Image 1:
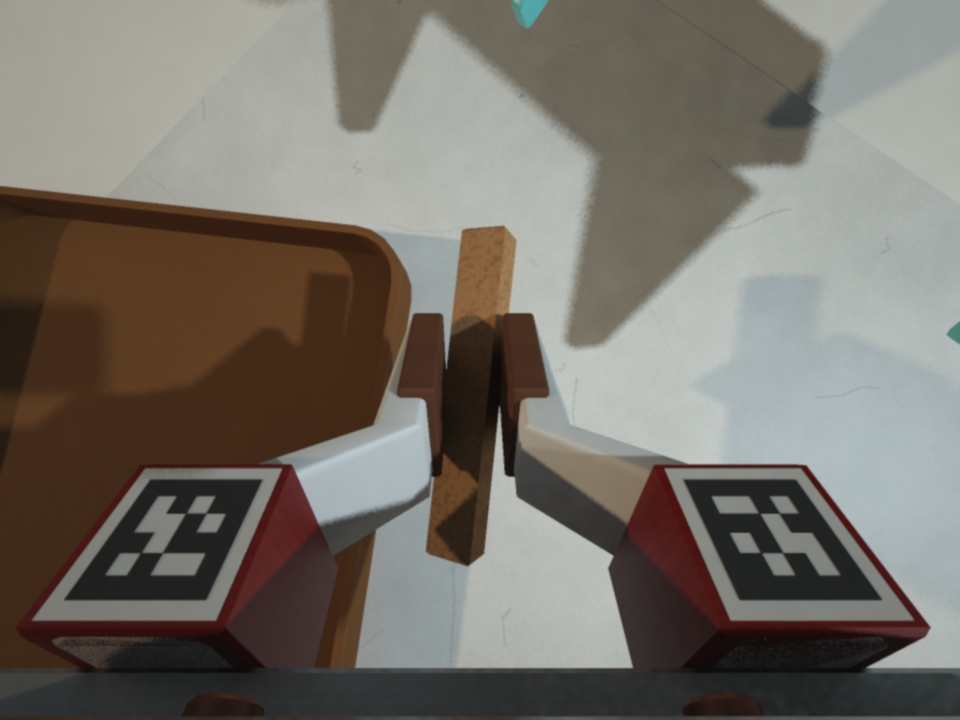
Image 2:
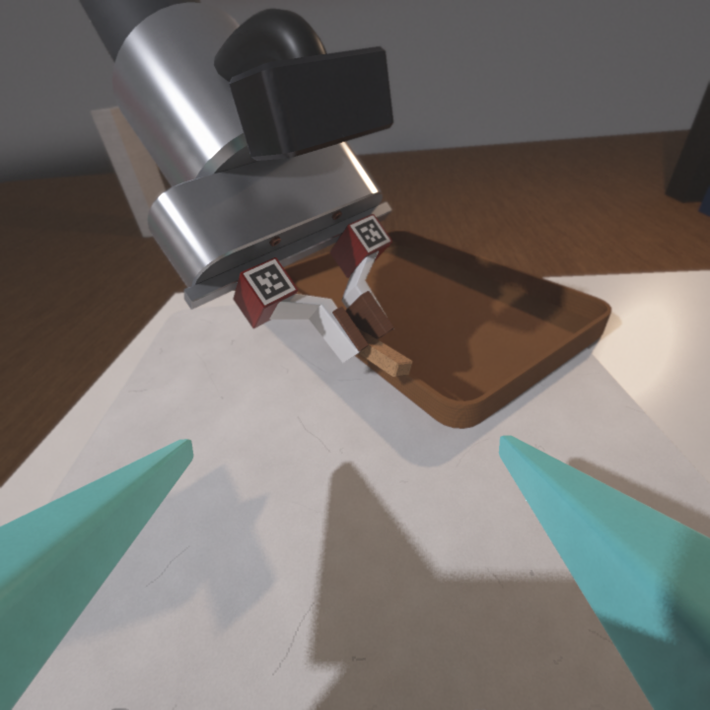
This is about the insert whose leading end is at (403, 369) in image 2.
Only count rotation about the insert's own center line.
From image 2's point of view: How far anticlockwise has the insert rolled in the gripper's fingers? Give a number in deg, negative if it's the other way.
-25

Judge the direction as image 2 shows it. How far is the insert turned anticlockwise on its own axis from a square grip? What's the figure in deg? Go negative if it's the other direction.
-25
